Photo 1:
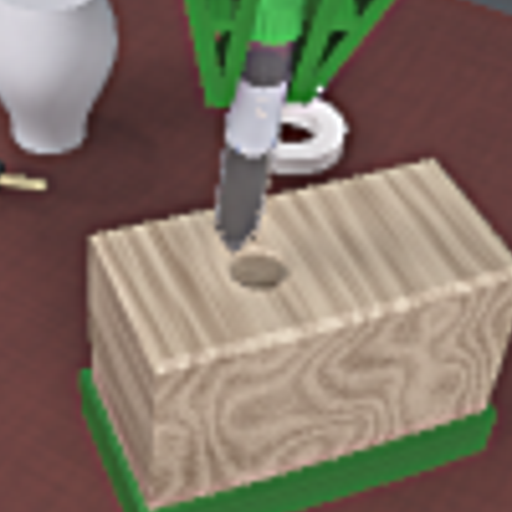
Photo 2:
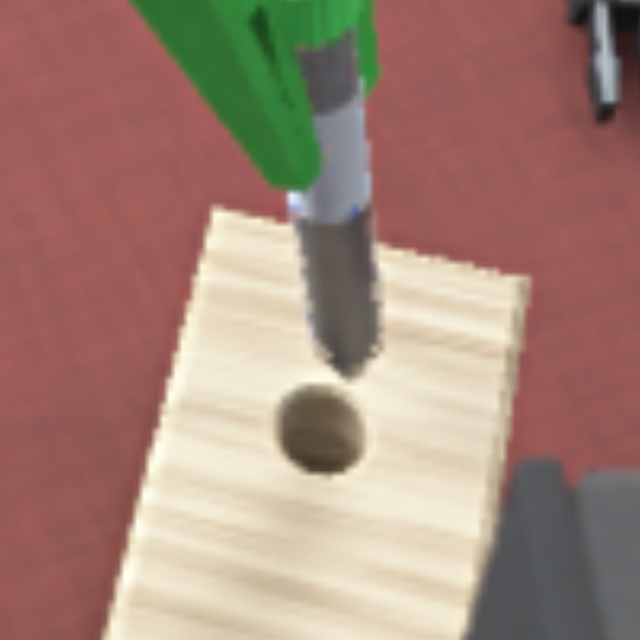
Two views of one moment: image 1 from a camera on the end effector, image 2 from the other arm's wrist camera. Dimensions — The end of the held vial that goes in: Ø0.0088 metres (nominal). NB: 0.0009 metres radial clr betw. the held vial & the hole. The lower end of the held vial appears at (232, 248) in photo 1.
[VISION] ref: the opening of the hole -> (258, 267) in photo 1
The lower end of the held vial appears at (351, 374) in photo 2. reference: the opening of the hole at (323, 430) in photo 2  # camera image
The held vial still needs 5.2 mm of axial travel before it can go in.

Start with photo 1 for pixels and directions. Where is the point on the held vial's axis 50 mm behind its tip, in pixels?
(261, 74)
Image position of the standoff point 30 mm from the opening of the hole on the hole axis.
(271, 148)
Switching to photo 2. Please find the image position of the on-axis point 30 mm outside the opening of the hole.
(358, 300)
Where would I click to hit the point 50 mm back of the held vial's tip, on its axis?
(316, 92)
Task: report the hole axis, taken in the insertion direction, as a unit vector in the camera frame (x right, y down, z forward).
[-0.02, 0.60, 0.80]
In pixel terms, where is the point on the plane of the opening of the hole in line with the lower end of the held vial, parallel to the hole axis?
(346, 395)
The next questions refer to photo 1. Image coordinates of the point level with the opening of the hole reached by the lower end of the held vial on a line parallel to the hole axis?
(230, 267)
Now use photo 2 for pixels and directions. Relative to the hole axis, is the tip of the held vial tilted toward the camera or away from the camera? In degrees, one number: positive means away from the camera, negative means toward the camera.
-3
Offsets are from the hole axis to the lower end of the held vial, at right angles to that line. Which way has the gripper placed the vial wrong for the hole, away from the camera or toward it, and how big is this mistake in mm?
Away from the camera, 5.3 mm.
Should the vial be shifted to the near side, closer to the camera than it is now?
Yes
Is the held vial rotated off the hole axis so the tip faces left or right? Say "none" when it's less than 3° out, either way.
Right
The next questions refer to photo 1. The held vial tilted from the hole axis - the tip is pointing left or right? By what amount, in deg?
Left, 3°
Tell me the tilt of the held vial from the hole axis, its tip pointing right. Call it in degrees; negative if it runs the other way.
-3
